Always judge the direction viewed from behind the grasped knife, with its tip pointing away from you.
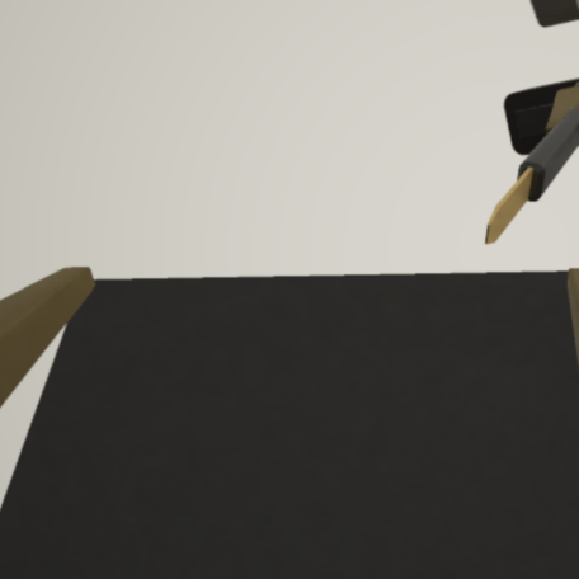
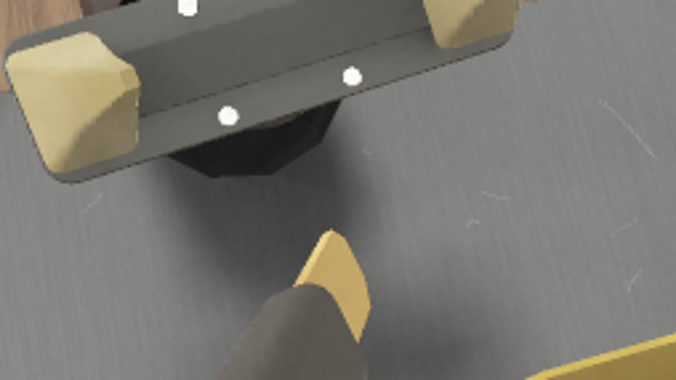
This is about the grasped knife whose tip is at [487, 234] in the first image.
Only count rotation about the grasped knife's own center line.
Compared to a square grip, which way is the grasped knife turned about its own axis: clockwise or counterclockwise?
Counterclockwise
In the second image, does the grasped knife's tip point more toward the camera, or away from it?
Away
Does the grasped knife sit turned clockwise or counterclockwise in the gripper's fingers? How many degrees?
23.7° counterclockwise
